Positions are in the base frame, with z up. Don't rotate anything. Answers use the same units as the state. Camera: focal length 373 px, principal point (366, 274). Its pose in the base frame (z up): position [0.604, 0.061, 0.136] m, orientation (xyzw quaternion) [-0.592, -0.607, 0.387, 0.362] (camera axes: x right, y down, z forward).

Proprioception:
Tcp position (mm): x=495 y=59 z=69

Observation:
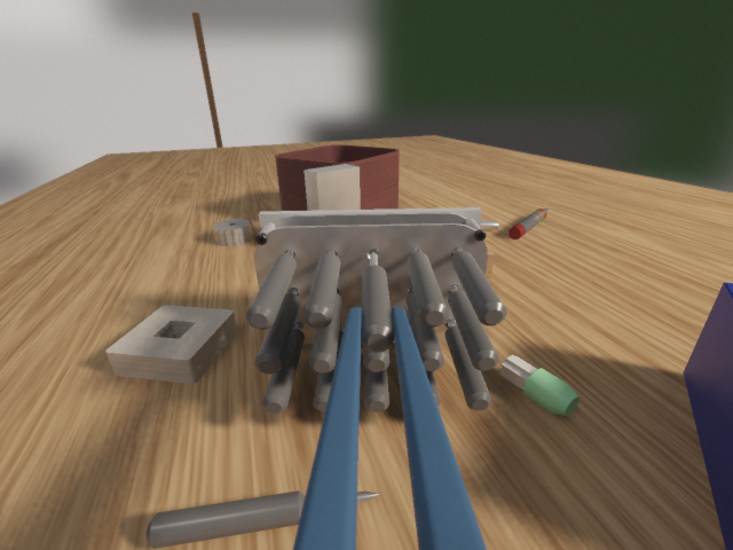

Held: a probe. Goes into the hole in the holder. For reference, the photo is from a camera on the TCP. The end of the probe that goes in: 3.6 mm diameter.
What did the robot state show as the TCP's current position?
x=495 y=59 z=69
